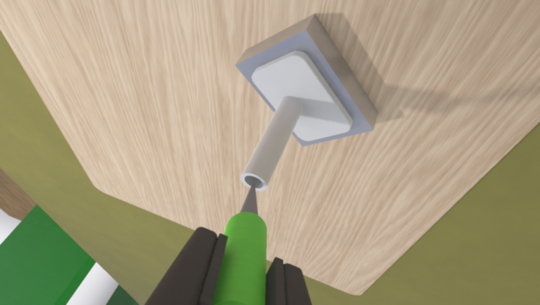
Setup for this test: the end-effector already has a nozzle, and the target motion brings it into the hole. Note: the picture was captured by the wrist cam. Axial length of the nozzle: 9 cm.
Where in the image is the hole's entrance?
[253, 182]
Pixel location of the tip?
[253, 185]
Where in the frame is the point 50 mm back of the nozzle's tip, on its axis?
[245, 239]
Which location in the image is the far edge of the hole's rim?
[251, 186]
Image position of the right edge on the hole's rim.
[262, 186]
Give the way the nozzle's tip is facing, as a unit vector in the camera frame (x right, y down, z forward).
[0.00, -0.23, 0.97]
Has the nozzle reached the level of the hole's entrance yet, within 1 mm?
yes
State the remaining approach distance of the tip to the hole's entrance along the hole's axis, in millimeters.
0.7 mm
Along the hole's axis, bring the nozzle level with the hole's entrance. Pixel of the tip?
[253, 184]
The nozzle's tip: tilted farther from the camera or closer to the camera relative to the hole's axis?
farther
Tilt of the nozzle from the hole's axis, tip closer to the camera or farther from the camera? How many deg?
farther, 42°
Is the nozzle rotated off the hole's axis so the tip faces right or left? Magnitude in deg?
left, 6°
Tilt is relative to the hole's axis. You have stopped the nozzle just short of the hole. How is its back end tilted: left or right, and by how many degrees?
Right, 6°
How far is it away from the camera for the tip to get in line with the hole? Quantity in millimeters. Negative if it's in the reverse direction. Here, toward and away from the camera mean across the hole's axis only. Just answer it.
-1.9
